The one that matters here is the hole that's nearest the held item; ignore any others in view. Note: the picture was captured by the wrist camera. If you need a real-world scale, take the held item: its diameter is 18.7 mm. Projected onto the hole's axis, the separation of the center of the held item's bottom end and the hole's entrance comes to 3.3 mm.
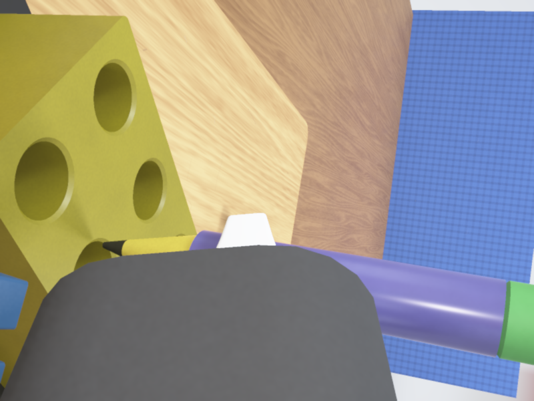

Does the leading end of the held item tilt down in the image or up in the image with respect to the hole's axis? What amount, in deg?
1.1° up
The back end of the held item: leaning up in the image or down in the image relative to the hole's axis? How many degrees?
1.1° down
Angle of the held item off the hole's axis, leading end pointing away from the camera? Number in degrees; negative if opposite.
-0.6
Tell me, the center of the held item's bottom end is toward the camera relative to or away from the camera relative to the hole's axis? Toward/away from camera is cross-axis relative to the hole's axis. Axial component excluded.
Toward
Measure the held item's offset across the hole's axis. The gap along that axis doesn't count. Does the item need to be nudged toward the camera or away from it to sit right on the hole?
Away from it
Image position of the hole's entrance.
(95, 275)
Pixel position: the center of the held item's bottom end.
(104, 244)
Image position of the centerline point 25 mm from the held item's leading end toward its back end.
(178, 258)
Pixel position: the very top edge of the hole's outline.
(102, 241)
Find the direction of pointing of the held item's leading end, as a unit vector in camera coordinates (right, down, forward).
[-0.94, -0.13, 0.31]
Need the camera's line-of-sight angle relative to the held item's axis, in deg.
57.5
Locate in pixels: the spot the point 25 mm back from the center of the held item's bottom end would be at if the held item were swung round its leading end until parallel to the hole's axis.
(178, 257)
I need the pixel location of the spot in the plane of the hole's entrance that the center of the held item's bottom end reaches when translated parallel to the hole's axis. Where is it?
(94, 243)
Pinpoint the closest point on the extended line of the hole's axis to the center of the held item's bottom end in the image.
(105, 277)
